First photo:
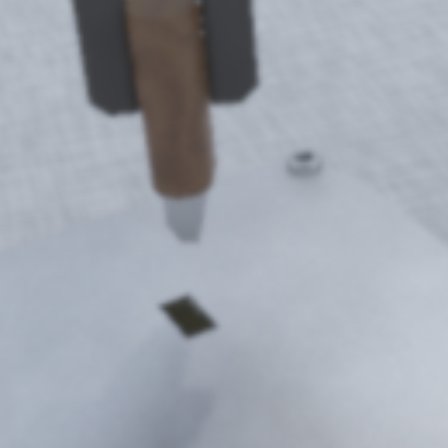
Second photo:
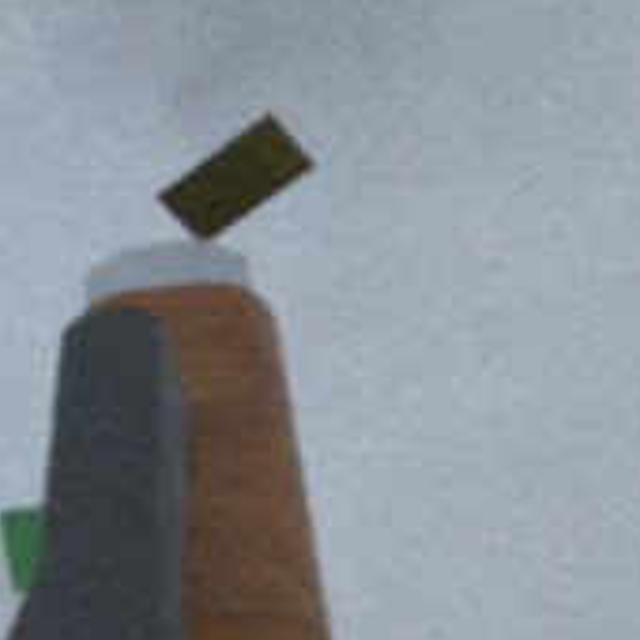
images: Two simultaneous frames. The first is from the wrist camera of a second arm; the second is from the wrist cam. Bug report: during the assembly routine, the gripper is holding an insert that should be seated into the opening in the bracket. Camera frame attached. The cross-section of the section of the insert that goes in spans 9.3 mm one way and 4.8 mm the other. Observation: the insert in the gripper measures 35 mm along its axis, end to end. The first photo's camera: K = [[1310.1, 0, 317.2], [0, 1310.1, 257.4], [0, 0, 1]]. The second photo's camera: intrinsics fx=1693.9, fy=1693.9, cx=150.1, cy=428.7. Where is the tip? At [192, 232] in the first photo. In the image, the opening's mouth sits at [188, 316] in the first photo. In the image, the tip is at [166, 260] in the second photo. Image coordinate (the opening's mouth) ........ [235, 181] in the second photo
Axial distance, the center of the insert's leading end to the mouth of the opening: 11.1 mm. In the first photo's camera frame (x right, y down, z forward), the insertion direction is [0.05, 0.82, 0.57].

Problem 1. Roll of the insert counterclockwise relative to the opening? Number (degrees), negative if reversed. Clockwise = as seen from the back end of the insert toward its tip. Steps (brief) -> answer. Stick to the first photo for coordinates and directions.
Across its tip, its midline runs from [183, 232] to [201, 232]
Matched to the opening, that would run from [184, 235] to [200, 229]
So it's rolled about 34° clockwise
Answer: -34

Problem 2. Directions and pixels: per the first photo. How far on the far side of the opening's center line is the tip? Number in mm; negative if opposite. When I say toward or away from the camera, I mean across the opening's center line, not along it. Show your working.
The first photo: tip at [192, 232], opening at [188, 316]
The second photo: tip at [166, 260], opening at [235, 181]
Let g be the gap along the axis, d the offset away from the first photo's camera, and s the offset to the right in the first photo
s ≈ 2.0 mm
In the first photo it looks 11.3 mm out along the axis: 0.8 g + 0.59 d = 11.3
In the second photo it looks -4.4 mm across the axis (right is positive): -0.98 d - 0.21 s = -4.4
Solving: g = 11.1 mm, d = 4.1 mm
Answer: 4.1

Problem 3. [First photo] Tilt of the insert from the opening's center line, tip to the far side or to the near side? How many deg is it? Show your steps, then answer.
Tip at [192, 232]
30 mm back along its center line: [166, 35]
If it were straight, that would be at [167, 31]
The difference has a component of 4.0 px to the near side
At about 3.38 px/mm, that's 4.0 / 3.38 = 1.2 mm
Its back end leans asin(1.2 / 30) = 2° that way, so its tip points to the far side
Answer: 2° to the far side

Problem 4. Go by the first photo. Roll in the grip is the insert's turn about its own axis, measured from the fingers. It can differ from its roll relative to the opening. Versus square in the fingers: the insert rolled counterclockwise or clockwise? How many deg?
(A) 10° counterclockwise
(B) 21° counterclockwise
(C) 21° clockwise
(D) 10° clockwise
D
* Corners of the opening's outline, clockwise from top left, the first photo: [157, 305], [189, 293], [219, 327], [186, 339]
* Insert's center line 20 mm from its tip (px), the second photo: [183, 465]
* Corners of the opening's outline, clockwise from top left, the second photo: [153, 196], [269, 111], [317, 166], [202, 247]
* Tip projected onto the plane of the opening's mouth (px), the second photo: [166, 171]
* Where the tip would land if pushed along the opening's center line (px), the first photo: [200, 297]

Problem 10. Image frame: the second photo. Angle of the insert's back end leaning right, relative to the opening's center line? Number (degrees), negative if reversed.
2

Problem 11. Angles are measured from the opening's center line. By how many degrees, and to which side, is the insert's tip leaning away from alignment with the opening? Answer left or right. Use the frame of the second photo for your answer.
2 degrees, left
